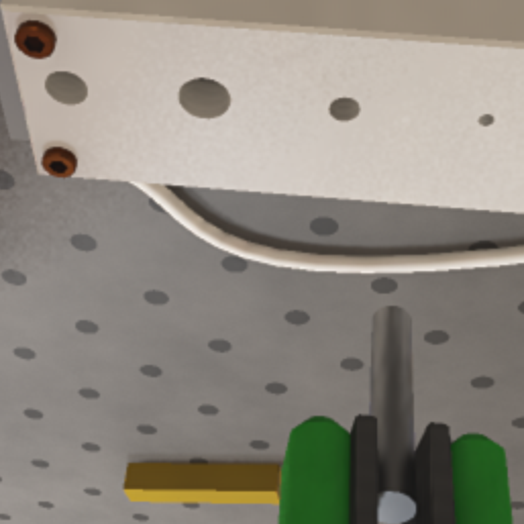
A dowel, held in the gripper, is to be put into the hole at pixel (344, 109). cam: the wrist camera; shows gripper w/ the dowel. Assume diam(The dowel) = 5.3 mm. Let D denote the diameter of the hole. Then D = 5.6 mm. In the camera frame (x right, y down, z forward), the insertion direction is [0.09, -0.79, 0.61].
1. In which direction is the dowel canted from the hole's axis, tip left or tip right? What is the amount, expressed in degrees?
1 degree right
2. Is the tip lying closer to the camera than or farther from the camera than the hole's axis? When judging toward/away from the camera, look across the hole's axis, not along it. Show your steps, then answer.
Tip at (391, 320), hole at (344, 109)
Gap along the axis ≈ 50.3 mm
Pushed straight in, it lands at (387, 78)
Its miss has a component of 30.4 px closer to the camera
Scale that way ≈ 4.45 px/mm
Offset = 30.4 / 4.45 = 6.8 mm
Answer: closer
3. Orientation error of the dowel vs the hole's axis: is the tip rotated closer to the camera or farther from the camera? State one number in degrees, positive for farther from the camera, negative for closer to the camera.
16
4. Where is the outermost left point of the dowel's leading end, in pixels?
(371, 320)
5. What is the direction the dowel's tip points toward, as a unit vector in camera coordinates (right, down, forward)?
[0.14, -0.59, 0.79]
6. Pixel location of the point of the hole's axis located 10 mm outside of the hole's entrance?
(343, 149)
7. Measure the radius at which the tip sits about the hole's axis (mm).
10.1
